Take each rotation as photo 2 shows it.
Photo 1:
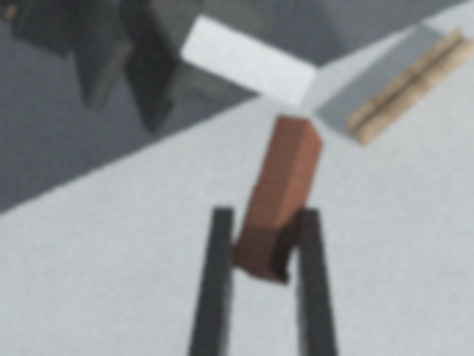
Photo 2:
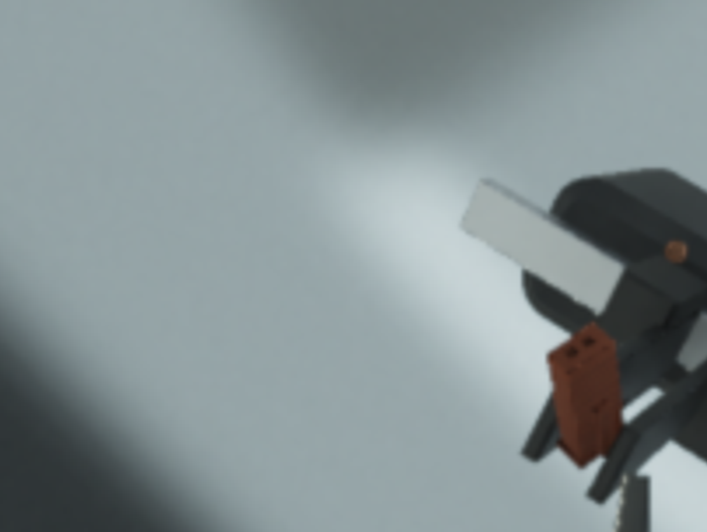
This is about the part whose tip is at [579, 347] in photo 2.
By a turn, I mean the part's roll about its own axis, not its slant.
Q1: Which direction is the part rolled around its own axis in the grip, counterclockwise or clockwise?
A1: Clockwise

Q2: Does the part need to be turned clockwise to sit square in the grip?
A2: No
